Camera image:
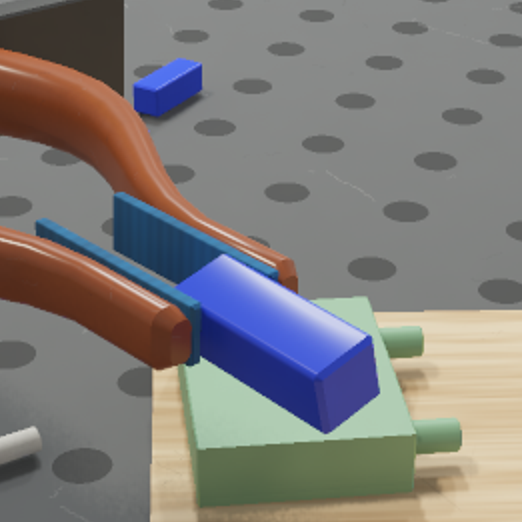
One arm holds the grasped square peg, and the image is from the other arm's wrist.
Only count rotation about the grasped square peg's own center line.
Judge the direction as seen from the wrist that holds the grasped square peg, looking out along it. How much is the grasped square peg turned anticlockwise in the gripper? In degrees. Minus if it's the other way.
-15
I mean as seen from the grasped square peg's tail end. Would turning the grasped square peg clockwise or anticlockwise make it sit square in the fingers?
anticlockwise
